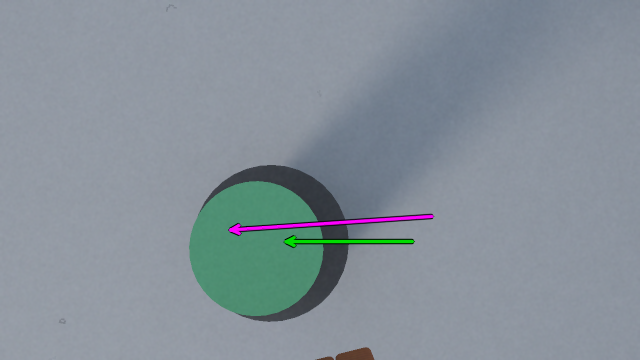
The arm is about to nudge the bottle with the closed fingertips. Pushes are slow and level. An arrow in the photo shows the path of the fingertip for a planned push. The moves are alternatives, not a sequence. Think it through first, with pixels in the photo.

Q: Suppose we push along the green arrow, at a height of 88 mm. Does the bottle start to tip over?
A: Center of mass: [278, 239]
Path: [412, 241] to [286, 241]
The push is 88 mm up, and the edge of the base is 21 mm past the center of mass.
Tipping takes table friction over about 0.2, and most tables have more.
Answer: Yes

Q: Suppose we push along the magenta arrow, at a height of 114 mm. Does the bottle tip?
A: Center of mass: [278, 239]
Path: [431, 216] to [231, 229]
The push is 114 mm up, and the edge of the base is 21 mm past the center of mass.
Tipping takes table friction over about 0.2, and most tables have more.
Answer: Yes
